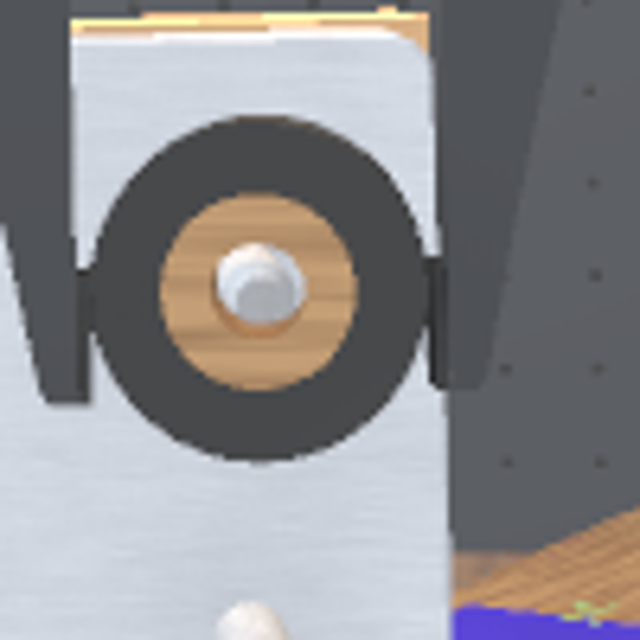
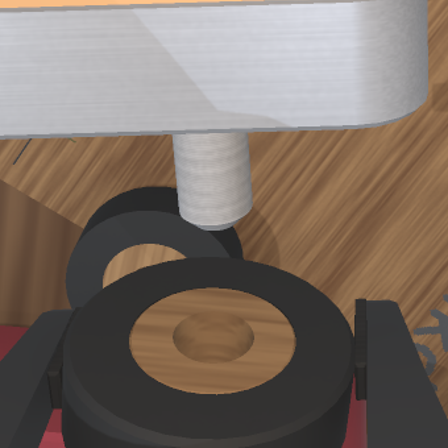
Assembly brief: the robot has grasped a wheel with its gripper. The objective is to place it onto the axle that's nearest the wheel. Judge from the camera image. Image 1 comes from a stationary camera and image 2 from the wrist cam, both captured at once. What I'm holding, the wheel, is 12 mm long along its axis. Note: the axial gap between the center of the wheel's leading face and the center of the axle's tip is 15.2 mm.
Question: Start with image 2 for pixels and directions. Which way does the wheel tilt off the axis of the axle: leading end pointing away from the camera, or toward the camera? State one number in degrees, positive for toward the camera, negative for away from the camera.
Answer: 2
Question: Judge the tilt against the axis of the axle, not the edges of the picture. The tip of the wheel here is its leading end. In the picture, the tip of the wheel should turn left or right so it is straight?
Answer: left
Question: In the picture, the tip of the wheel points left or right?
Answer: right
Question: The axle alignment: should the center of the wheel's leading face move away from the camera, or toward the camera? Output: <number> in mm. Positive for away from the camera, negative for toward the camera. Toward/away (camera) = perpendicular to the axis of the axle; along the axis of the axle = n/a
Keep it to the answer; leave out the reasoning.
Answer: 4.4
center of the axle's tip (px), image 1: (259, 301)
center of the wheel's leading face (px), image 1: (262, 278)
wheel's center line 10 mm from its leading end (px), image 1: (258, 289)
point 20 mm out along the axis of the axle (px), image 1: (275, 323)
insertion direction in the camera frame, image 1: [-0.09, 0.04, 1.00]
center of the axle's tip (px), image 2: (217, 219)
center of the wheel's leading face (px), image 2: (213, 336)
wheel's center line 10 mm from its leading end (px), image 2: (208, 397)
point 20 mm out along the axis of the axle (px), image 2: (227, 344)
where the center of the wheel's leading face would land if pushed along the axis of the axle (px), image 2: (205, 238)
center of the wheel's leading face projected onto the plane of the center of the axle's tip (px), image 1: (251, 263)
